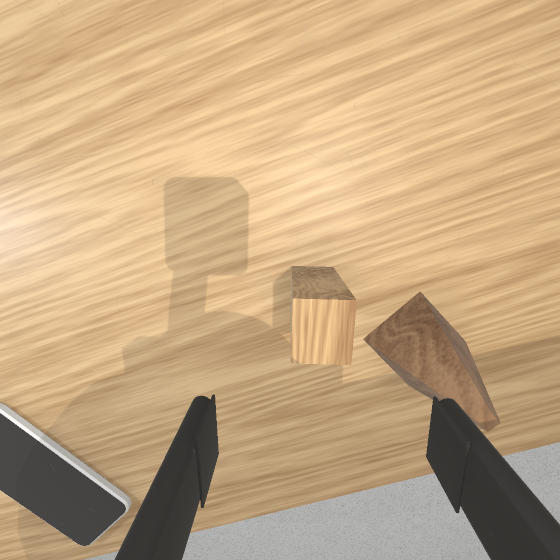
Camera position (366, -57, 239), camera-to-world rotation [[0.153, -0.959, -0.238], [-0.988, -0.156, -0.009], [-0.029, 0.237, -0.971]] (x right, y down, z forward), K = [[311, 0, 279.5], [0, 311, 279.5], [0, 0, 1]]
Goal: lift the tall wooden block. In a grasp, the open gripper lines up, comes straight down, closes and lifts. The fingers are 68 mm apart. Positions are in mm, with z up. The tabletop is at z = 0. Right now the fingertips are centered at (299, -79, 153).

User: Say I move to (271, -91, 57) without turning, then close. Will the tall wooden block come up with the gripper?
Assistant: No

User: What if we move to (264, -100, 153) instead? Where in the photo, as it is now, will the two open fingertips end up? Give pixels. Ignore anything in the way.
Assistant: (266, 518) and (462, 522)

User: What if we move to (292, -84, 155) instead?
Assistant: (230, 448) and (443, 451)

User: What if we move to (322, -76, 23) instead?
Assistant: (257, 270) and (353, 270)
